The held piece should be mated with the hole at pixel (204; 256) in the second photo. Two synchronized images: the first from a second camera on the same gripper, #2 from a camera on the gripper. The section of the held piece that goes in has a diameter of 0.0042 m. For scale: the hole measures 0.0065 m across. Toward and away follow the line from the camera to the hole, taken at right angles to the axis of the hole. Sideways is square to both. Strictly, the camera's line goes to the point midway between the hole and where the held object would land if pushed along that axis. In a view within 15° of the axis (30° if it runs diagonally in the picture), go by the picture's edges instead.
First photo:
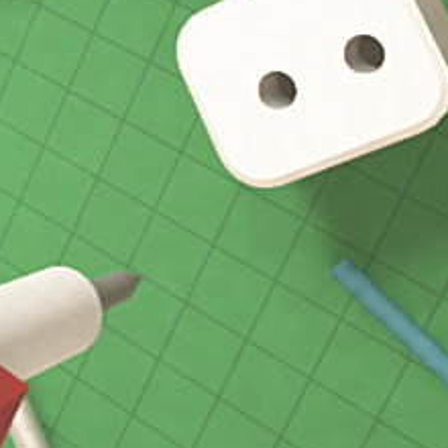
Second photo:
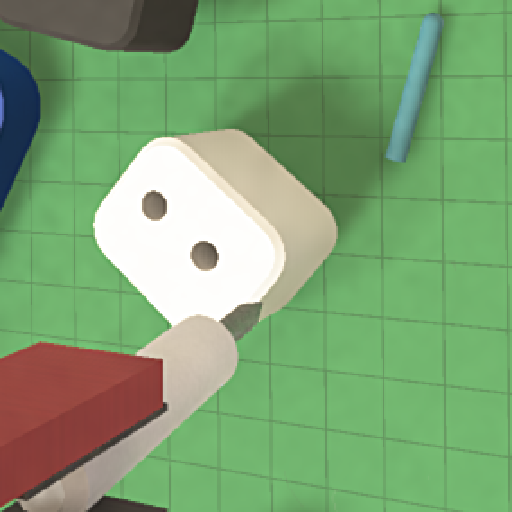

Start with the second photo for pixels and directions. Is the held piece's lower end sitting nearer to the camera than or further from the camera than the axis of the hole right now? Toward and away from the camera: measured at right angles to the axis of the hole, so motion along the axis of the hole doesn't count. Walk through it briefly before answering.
The second photo: tip at (261,303), hole at (204,256)
The first photo: tip at (139,277), hole at (277,90)
Let g be the gap along the axis, d the offset away from the second photo's camera, and s the offset downward in the second photo
s ≈ 11.9 mm
In the second photo it looks -6.0 mm out along the axis: 0.45 g + 0.89 d - 0.05 s = -6.0
In the first photo it looks 28.9 mm out along the axis: 0.24 g - 0.41 d + 0.88 s = 28.9
Solving: g = 35.6 mm, d = -24.1 mm
Final answer: nearer

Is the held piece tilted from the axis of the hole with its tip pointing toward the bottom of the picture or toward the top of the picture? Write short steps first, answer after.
Tip at (261,303)
30 mm back along its center line: (182,368)
If it were straight, that would be at (182,345)
The difference has a component of 21.0 px toward the bottom of the picture
At about 7.36 px/mm, that's 21.0 / 7.36 = 2.9 mm
Its tail end leans asin(2.9 / 30) = 6° that way, so its tip points toward the top of the picture
Final answer: up

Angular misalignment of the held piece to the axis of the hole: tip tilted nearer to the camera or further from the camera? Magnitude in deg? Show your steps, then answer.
If it were straight, the held piece would be seen about 25° from end-on
It's seen about 28° from end-on
Its tail end leans 28 - 25 = 3° further from the camera, so its tip points nearer to the camera
Final answer: nearer, 3°

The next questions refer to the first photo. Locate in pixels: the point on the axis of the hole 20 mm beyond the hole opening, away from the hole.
(246,103)

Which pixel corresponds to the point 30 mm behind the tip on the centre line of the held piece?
(35,322)

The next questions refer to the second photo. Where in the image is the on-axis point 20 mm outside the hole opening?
(160,272)

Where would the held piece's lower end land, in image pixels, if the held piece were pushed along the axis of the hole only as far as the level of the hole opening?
(328,268)

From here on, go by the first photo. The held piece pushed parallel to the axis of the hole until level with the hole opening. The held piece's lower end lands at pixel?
(208,227)

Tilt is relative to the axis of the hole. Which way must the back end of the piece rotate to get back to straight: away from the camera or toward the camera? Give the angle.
Toward the camera, 3°

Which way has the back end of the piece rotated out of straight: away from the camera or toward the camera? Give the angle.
Away from the camera, 3°
